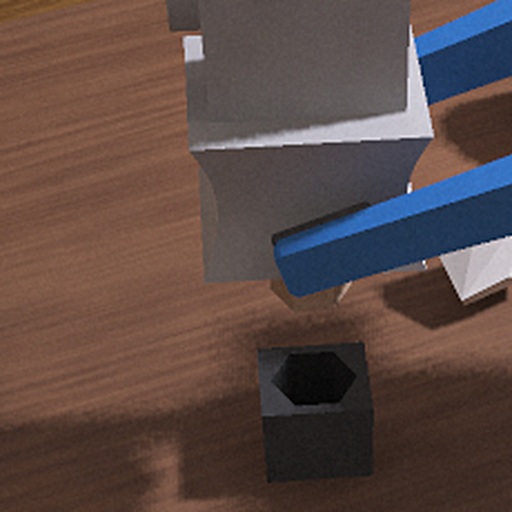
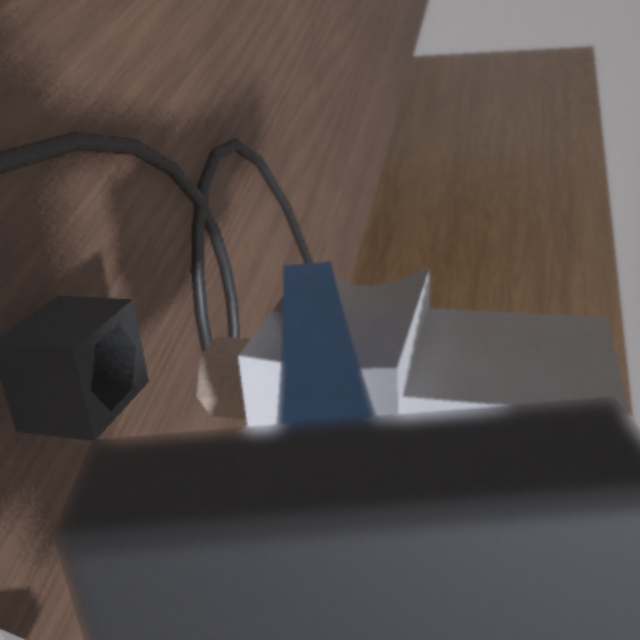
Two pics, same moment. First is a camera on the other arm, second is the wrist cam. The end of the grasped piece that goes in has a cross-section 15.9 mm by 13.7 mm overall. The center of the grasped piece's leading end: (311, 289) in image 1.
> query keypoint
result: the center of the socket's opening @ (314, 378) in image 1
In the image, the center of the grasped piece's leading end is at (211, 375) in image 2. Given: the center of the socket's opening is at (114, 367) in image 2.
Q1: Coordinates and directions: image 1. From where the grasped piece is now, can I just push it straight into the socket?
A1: Yes. It's lined up and straight, so guide it straight in.
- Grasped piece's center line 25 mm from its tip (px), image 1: (307, 170)
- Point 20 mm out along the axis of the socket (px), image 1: (311, 298)
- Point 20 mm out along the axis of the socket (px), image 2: (202, 375)
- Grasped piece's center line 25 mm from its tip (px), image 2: (333, 386)
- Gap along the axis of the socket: 22.0 mm
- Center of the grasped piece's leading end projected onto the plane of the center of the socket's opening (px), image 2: (114, 367)
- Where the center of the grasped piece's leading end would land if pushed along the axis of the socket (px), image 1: (314, 378)
